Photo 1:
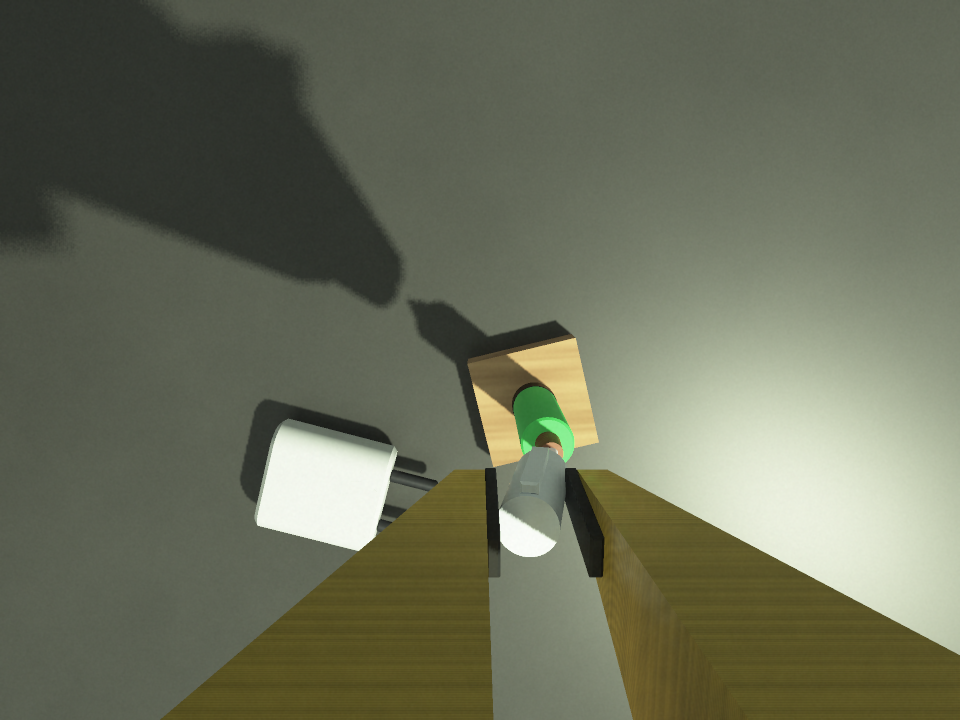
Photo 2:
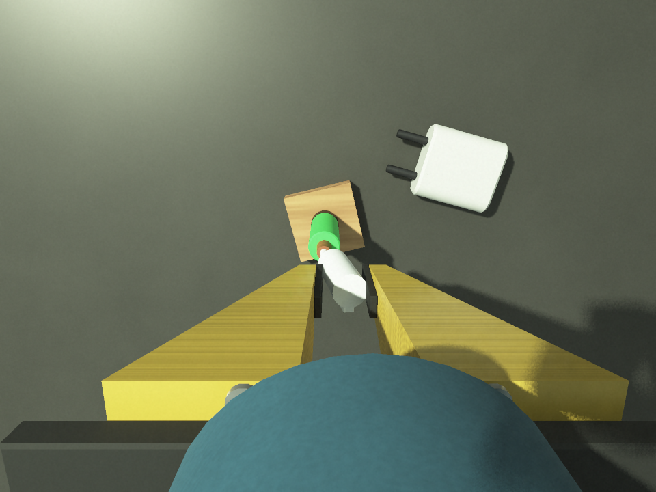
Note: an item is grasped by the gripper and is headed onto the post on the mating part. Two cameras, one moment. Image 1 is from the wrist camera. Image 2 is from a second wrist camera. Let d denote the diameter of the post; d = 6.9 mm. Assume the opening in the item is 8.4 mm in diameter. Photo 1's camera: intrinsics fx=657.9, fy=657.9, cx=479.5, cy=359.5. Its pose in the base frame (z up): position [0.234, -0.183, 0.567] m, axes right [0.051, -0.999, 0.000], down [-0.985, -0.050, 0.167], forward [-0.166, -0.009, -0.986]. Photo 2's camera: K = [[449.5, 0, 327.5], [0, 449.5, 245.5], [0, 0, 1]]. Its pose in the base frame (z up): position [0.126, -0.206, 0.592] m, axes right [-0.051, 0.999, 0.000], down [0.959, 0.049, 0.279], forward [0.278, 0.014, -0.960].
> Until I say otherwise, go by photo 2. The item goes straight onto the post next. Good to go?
No. Swing the item's tail end 11 deg left, pivoting on its leading end. Shift the item 3.7 mm left. Then guide it straight on.
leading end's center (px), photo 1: [542, 473]
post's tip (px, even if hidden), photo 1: [554, 461]
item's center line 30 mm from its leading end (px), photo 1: [527, 525]
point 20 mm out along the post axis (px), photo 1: [564, 490]
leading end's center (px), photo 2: [332, 263]
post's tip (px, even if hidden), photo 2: [323, 257]
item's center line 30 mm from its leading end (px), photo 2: [349, 290]
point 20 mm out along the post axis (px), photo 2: [323, 273]
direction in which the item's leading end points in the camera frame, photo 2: [-0.18, -0.27, 0.94]
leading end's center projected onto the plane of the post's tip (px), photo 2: [332, 257]
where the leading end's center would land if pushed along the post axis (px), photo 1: [539, 461]
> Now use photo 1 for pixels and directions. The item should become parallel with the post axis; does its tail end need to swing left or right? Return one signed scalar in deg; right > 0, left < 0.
10
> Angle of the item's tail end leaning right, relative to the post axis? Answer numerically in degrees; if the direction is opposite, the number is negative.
-10
